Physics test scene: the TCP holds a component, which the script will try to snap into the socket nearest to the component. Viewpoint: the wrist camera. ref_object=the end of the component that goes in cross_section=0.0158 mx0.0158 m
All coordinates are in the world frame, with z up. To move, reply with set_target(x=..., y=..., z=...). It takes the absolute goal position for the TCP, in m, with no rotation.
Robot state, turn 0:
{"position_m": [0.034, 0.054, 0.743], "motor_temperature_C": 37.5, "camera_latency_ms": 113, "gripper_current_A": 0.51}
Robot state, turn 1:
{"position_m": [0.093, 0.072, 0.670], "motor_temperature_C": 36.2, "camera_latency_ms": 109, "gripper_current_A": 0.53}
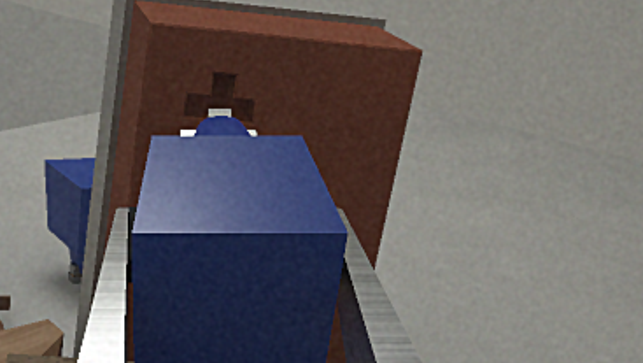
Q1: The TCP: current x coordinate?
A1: 0.093 m
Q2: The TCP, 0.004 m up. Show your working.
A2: Now at [0.093, 0.072, 0.670]
Move by [0.000, 0.000, 0.004]
x: 0.093 + 0.000 = 0.093
y: 0.072 + 0.000 = 0.072
z: 0.670 + 0.004 = 0.674
=> set_target(x=0.093, y=0.072, z=0.674)
